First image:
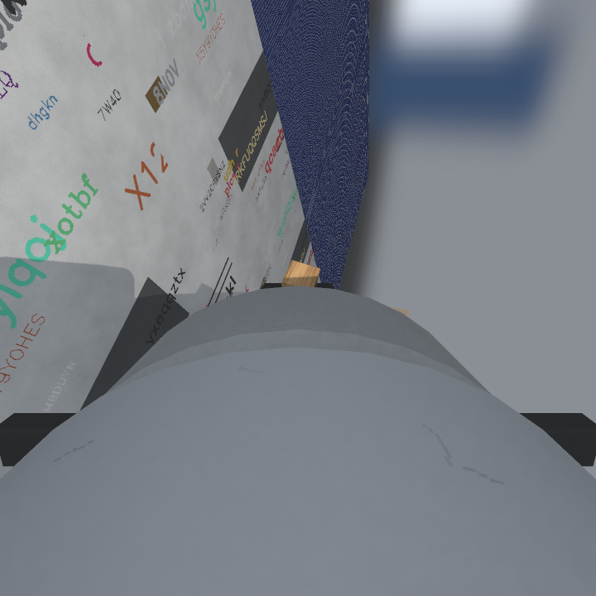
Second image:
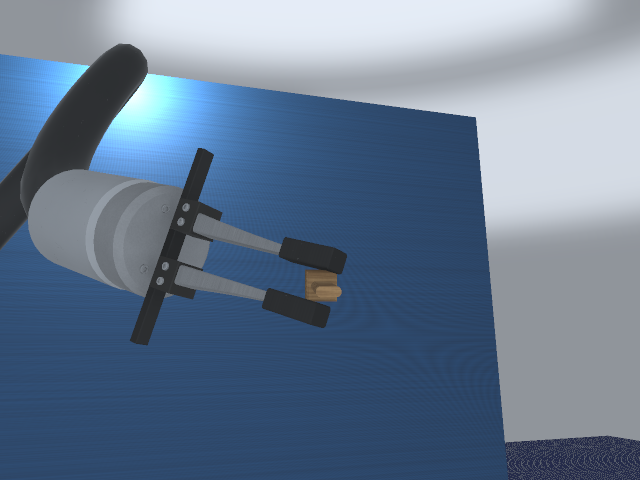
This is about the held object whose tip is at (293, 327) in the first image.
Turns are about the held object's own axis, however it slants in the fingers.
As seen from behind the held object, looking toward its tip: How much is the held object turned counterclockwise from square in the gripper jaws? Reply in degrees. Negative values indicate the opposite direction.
-17.9
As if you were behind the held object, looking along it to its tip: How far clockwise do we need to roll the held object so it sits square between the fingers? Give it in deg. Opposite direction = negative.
-17.9
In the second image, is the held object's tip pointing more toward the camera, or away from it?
Toward
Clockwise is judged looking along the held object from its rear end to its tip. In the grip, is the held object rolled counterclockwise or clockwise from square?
Clockwise
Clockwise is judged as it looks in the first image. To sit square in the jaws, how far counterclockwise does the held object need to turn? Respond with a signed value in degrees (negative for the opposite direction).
+17.9
